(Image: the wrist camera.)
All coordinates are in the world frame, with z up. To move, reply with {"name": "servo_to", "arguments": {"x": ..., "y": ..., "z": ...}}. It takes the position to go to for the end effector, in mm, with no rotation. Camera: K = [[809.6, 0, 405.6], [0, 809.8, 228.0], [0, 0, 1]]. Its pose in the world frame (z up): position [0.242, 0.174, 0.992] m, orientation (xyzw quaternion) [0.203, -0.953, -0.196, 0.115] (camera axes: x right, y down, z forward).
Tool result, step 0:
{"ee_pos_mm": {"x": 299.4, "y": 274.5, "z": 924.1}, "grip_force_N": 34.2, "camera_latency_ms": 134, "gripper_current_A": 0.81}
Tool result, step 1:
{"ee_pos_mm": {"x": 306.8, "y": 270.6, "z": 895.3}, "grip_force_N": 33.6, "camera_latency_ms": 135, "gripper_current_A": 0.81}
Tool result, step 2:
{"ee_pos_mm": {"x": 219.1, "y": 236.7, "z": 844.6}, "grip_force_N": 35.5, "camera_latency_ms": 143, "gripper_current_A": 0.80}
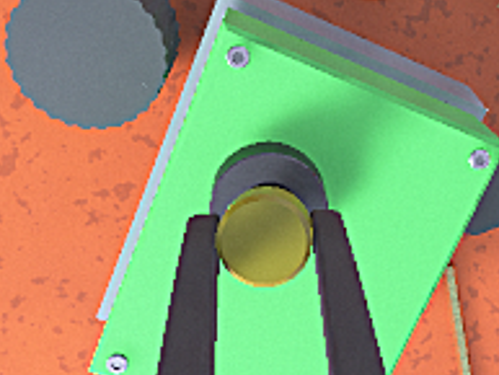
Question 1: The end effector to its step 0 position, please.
{"name": "servo_to", "arguments": {"x": 299.4, "y": 274.5, "z": 924.1}}

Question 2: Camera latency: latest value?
143 ms

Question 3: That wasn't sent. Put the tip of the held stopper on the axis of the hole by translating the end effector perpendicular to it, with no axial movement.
{"name": "servo_to", "arguments": {"x": 219.8, "y": 236.9, "z": 844.6}}

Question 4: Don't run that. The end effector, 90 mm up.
{"name": "servo_to", "arguments": {"x": 219.1, "y": 236.7, "z": 934.6}}
